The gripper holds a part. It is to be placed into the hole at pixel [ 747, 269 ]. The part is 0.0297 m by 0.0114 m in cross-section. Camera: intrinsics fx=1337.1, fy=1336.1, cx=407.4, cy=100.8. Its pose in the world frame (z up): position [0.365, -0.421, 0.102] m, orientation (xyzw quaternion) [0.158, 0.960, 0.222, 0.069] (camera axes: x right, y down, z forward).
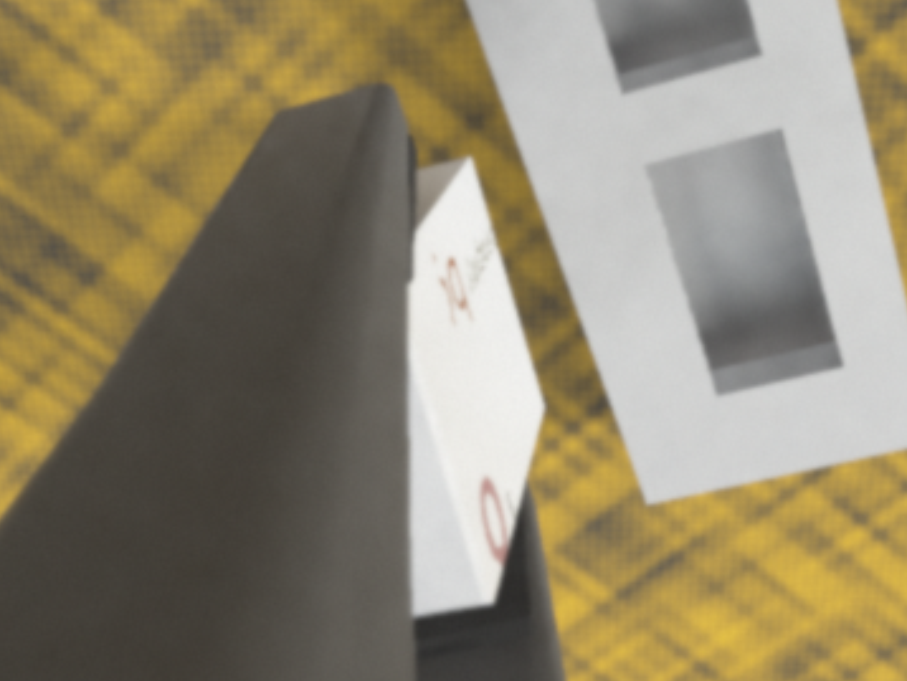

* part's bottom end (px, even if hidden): (460, 292)
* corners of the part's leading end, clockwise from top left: (380, 183), (467, 161), (538, 401), (452, 419)
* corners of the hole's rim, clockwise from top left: (643, 165), (781, 127), (844, 367), (716, 396)
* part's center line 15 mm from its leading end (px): (435, 339)
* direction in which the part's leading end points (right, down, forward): [0.20, -0.18, 0.96]
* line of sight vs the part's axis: 21°
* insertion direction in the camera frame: [0.06, -0.45, 0.89]
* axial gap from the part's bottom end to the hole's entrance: 6.0 mm
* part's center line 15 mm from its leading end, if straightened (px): (456, 377)
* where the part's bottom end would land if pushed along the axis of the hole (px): (461, 262)
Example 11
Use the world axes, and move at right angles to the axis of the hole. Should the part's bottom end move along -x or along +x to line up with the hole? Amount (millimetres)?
31.0 mm -x
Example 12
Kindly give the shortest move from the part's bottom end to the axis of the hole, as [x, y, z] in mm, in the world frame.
[-31.0, 10.5, 0.0]
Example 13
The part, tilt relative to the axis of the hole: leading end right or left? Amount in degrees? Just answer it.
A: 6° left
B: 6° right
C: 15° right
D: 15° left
B
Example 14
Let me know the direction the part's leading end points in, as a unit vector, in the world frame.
[-0.05, 0.30, -0.95]
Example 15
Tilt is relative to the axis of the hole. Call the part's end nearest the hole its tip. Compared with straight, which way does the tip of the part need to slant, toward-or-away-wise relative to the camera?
Toward the camera
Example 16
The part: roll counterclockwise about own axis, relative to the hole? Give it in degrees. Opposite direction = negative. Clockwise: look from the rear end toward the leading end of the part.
-1
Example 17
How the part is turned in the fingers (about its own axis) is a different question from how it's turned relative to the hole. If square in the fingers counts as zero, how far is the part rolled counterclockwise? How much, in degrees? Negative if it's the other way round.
2
